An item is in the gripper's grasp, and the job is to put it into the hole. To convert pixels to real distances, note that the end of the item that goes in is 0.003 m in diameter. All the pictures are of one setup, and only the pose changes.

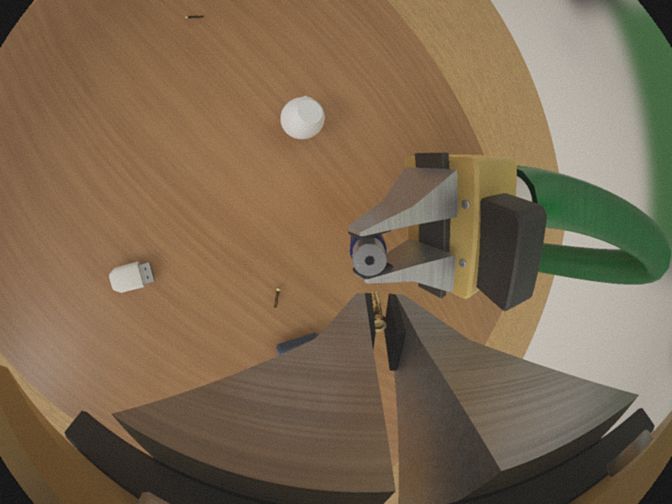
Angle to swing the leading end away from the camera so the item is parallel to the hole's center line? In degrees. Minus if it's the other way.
0

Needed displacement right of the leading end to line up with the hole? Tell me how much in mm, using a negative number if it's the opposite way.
0.0

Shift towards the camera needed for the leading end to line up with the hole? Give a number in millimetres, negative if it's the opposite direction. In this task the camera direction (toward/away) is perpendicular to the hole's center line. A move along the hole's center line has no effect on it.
0.0

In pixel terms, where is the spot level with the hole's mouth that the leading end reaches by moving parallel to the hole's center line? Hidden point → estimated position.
(369, 260)

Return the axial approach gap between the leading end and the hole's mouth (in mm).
29.4 mm

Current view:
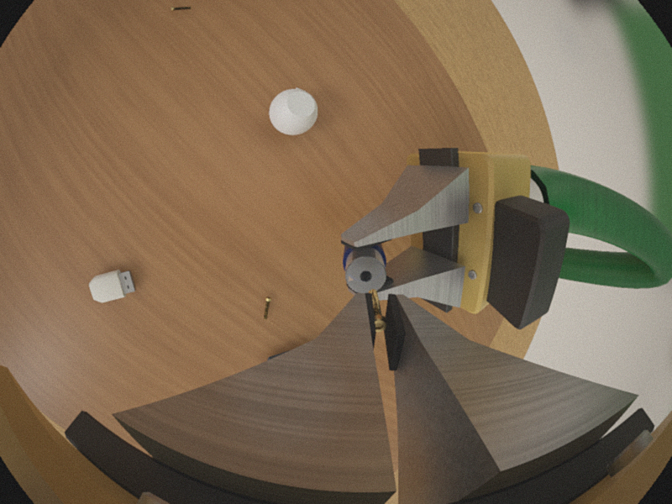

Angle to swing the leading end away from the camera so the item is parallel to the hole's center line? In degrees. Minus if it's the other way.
2

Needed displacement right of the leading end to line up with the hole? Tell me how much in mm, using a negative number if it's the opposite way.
-1.8

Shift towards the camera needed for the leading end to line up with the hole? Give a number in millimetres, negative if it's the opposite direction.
0.9

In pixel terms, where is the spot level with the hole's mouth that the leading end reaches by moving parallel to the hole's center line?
(370, 277)

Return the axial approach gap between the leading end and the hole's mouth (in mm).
11.0 mm

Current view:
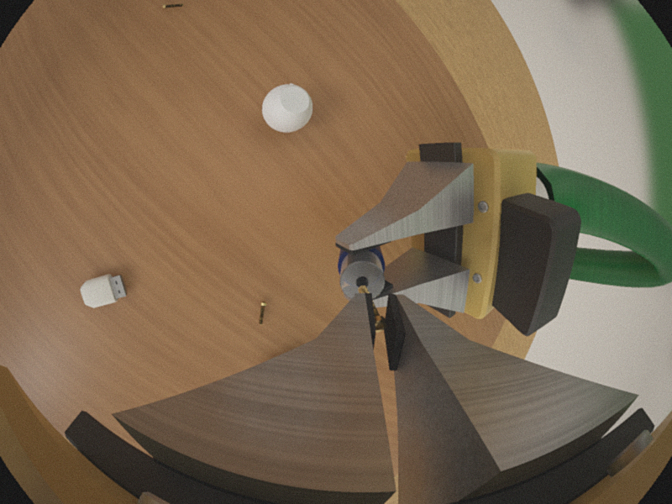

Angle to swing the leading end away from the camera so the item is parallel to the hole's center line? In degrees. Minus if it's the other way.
11

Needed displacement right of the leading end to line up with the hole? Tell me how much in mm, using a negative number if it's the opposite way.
0.1

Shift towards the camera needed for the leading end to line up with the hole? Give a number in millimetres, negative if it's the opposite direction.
0.5

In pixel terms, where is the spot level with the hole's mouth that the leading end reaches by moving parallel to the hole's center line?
(362, 283)

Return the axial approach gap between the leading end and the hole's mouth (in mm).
3.5 mm

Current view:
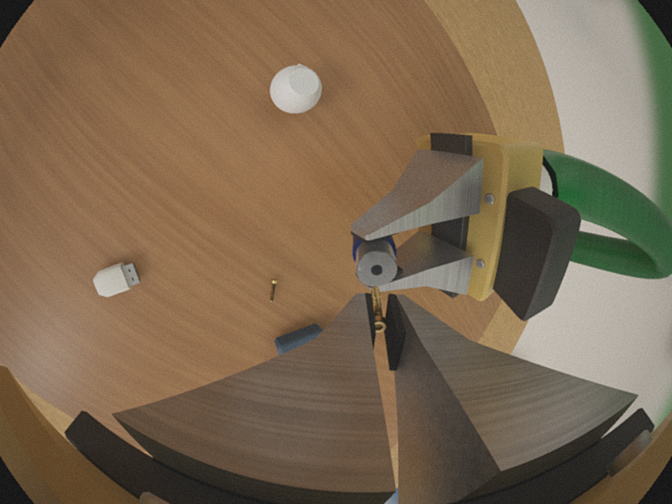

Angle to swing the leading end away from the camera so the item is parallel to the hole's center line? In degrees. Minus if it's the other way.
0

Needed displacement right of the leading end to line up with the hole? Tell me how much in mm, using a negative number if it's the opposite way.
1.4

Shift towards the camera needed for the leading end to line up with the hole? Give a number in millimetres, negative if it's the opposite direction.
0.4

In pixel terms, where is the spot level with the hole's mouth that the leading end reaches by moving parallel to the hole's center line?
(373, 271)

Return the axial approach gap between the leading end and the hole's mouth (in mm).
11.1 mm
